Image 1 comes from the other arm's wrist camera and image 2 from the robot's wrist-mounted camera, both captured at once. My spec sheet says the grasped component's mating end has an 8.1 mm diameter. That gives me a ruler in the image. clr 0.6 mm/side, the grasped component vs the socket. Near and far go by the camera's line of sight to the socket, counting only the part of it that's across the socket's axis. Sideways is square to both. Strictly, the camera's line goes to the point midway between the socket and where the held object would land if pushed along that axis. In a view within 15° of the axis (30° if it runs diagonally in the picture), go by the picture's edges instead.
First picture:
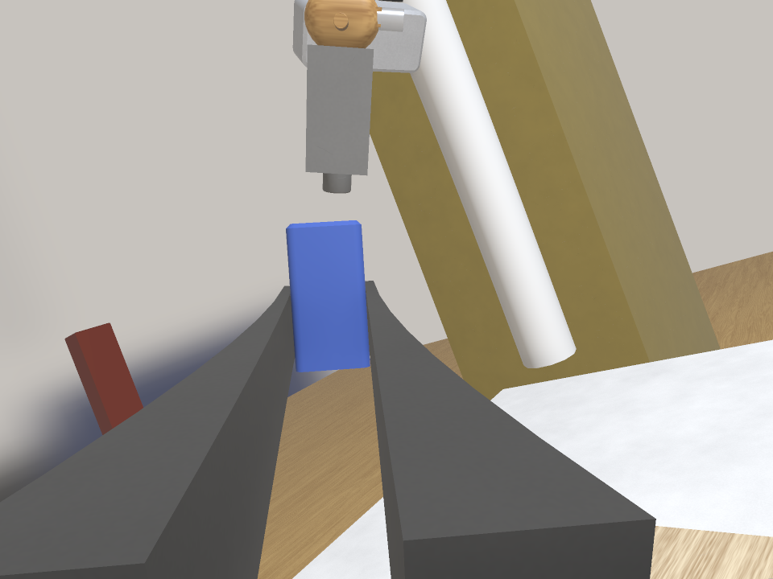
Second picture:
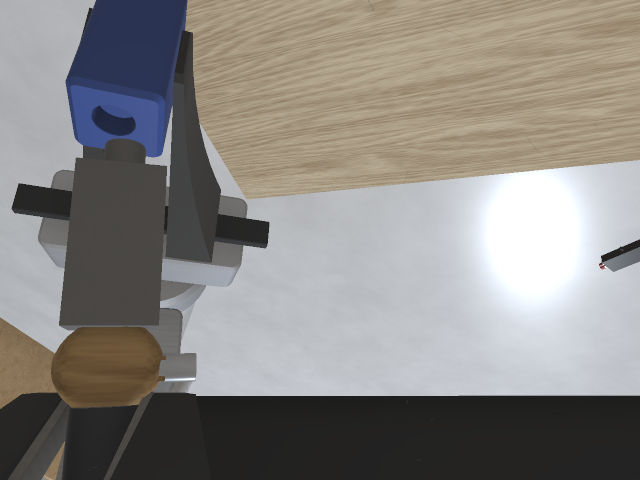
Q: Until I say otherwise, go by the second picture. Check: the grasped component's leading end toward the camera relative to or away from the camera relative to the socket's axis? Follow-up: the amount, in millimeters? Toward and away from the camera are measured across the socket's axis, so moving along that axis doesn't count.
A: 4 mm toward

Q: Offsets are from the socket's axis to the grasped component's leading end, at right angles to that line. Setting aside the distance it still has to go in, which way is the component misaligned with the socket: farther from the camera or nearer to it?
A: Nearer

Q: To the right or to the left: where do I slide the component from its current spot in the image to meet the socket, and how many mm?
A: To the left, 4 mm

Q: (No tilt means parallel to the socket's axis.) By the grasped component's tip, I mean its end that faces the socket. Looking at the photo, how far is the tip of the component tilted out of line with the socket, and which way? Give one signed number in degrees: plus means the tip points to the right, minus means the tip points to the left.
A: -9°

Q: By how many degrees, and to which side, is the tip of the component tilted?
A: 9° to the left

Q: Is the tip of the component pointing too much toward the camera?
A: Yes
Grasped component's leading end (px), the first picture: (336, 190)
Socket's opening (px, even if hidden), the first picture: (322, 224)
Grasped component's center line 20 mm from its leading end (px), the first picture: (339, 118)
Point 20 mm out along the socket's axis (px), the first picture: (317, 152)
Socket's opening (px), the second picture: (113, 120)
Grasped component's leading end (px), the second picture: (125, 146)
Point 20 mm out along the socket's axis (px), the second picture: (92, 192)
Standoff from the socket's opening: 9 mm
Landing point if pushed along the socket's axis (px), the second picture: (134, 114)
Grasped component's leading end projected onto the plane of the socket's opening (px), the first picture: (338, 223)

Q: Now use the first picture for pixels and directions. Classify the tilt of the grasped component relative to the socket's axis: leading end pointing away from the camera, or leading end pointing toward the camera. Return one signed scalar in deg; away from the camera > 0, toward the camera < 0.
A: 17
